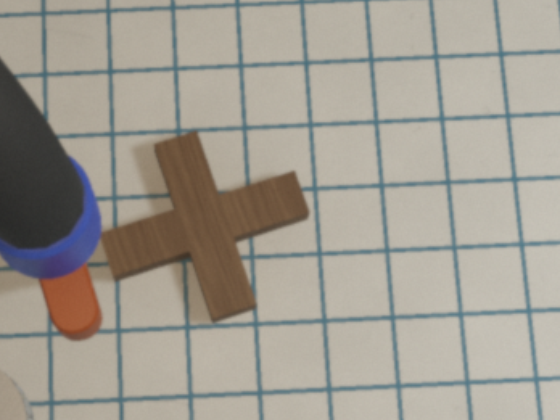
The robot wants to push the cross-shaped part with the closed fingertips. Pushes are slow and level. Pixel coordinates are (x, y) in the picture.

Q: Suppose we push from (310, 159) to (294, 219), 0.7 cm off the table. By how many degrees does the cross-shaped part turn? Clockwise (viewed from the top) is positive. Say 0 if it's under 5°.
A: 17
